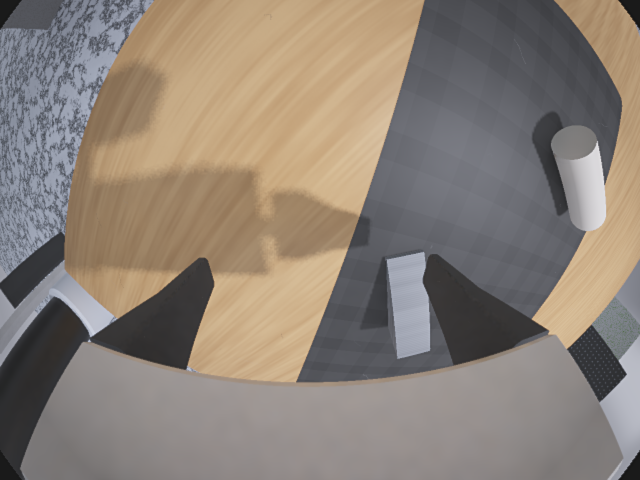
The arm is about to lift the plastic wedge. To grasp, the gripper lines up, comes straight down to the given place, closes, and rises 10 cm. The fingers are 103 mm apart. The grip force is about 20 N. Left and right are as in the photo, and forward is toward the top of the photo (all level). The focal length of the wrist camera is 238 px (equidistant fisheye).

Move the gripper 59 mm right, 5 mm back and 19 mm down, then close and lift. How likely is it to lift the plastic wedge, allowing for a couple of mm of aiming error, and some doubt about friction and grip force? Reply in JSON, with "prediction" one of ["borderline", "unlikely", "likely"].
{"prediction": "unlikely"}

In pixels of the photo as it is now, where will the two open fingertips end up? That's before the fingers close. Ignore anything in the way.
(331, 259) and (489, 253)

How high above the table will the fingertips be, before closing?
16 mm

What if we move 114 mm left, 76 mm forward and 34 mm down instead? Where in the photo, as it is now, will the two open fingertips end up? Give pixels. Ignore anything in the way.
(83, 145) and (197, 108)
